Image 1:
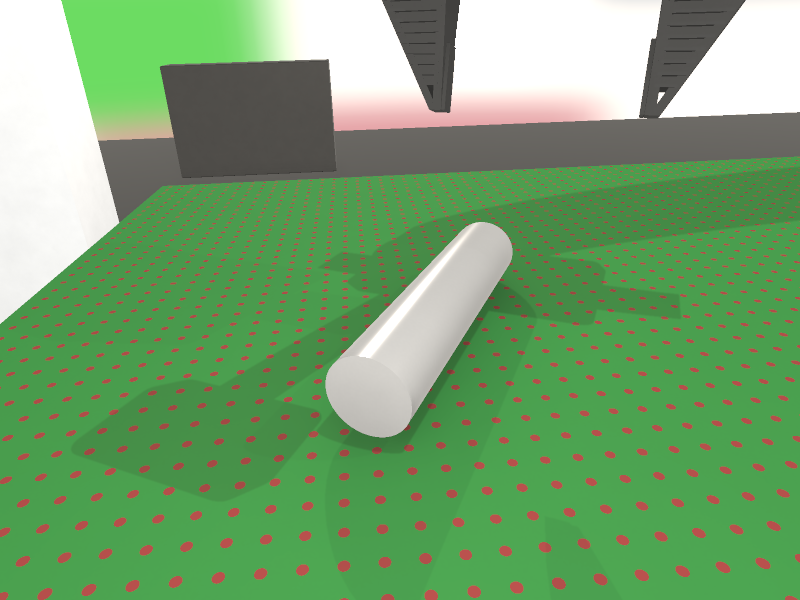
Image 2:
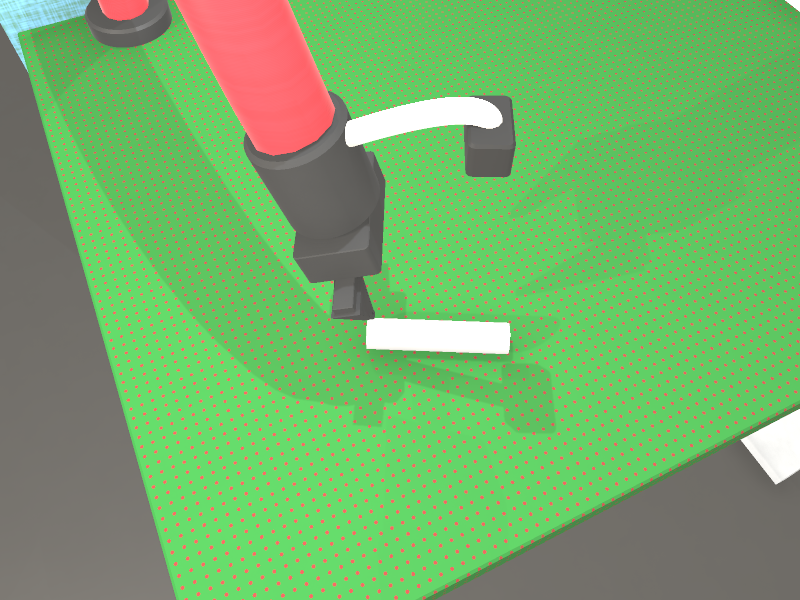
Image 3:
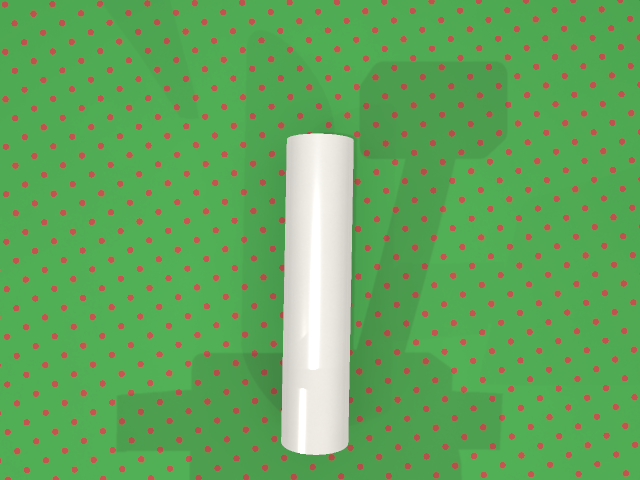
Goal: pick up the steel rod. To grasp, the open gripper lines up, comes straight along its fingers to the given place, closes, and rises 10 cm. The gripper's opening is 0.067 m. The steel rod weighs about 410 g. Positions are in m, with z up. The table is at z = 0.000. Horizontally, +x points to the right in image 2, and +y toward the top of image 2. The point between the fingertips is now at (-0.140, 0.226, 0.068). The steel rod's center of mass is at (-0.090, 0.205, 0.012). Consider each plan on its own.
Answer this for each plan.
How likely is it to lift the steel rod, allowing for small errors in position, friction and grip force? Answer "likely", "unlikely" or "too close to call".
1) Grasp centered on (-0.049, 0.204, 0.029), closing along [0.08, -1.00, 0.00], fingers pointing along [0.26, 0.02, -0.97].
unlikely
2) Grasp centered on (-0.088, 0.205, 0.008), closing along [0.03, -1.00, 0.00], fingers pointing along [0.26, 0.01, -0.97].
likely
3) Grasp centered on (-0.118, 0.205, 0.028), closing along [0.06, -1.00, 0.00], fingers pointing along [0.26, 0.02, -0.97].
unlikely
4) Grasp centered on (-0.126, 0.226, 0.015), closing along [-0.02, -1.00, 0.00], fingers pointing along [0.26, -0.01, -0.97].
too close to call
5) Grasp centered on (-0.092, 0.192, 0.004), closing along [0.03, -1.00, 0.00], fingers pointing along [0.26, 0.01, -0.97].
likely
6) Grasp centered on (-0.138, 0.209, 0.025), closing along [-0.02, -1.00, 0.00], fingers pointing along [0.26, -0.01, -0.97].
unlikely
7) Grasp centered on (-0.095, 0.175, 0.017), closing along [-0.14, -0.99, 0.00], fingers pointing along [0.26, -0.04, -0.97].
unlikely
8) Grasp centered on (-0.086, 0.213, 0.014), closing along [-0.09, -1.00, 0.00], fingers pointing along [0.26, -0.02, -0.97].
likely
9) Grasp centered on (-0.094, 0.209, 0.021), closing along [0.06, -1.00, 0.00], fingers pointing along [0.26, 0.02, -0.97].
unlikely
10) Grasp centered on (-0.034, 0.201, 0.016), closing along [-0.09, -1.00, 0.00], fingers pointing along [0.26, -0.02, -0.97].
unlikely
